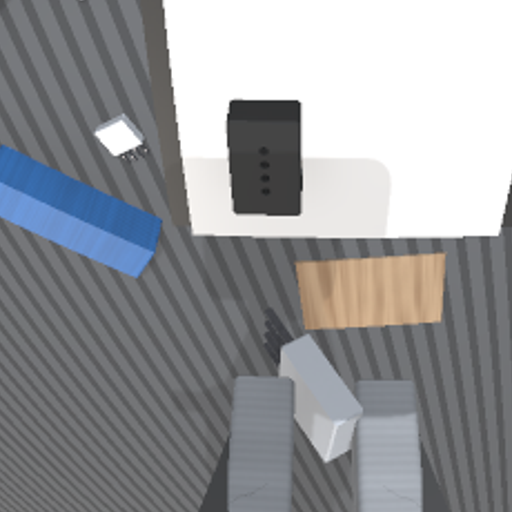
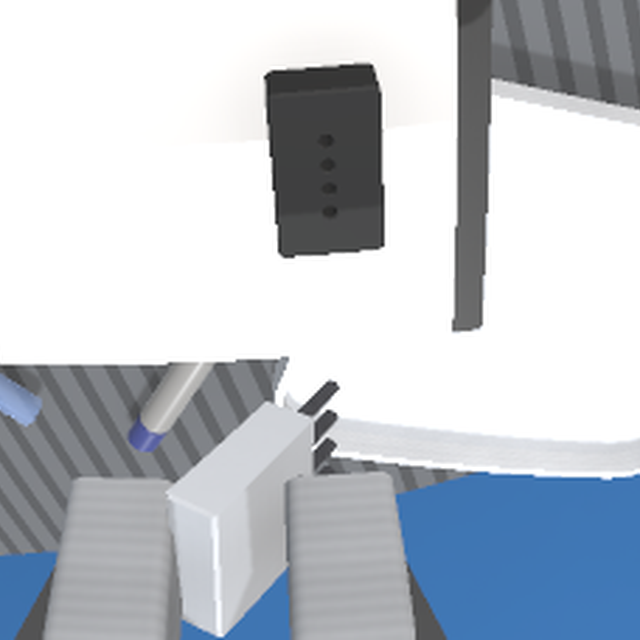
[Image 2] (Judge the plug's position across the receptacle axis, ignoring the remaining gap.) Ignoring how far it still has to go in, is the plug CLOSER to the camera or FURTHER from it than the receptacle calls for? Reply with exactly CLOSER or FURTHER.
FURTHER

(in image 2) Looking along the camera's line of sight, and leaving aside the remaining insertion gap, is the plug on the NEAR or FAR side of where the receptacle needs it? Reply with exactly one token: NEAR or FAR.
FAR

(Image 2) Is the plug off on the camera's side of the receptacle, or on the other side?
the other side

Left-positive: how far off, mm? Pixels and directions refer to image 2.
3 mm

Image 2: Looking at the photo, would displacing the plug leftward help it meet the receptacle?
No

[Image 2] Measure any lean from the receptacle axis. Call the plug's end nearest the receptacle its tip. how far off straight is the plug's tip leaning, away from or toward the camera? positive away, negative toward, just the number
+11°

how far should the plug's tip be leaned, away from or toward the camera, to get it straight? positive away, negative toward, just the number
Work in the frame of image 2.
-11°

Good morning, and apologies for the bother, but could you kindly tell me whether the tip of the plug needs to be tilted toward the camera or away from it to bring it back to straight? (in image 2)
Toward

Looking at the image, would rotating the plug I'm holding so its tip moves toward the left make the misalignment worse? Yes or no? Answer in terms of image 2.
No

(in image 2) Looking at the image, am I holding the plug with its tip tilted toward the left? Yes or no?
No
